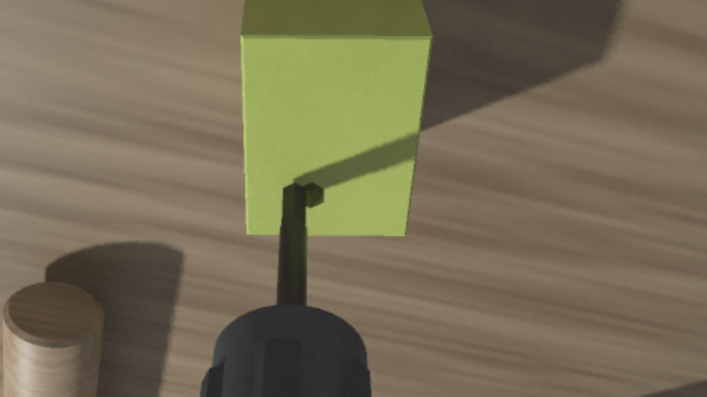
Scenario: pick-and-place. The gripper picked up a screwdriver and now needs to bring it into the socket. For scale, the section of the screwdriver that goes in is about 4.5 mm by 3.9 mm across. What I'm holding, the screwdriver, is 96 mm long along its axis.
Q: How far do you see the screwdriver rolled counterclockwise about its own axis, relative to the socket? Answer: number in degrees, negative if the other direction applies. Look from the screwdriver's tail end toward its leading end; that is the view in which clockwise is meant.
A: 0.0

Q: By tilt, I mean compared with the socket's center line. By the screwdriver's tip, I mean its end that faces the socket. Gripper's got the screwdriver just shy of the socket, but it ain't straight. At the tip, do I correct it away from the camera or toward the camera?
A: Away

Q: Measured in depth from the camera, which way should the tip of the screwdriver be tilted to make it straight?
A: Away from the camera

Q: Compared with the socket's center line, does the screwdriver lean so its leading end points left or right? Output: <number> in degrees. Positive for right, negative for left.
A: 1.2

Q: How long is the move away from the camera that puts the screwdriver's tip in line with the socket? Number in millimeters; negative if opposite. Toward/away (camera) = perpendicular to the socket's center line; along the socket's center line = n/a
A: 1
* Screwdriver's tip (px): (294, 192)
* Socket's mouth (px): (311, 195)
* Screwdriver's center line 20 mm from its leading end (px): (292, 271)
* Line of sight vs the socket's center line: 32.2 deg
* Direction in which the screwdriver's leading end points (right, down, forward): [0.03, -0.74, 0.68]
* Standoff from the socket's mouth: 1 mm
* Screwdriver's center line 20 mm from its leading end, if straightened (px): (294, 264)
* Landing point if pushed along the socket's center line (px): (294, 188)
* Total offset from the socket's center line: 3 mm
